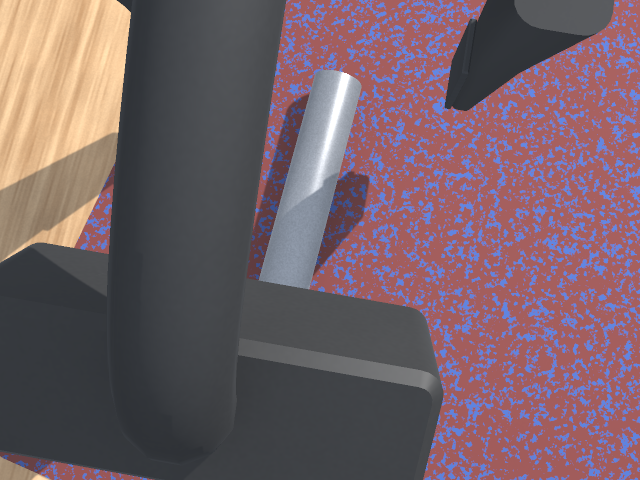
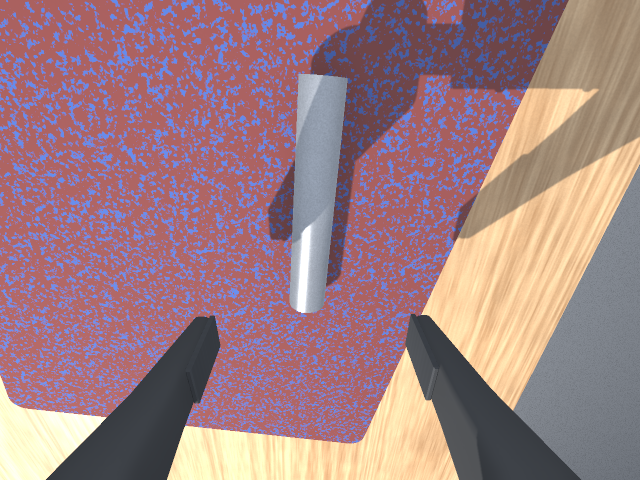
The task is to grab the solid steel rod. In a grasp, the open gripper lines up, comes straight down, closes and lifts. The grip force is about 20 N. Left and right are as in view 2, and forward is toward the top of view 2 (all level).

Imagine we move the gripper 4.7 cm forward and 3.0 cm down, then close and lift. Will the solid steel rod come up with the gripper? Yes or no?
Yes

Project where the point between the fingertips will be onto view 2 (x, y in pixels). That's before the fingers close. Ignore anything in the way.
(313, 207)
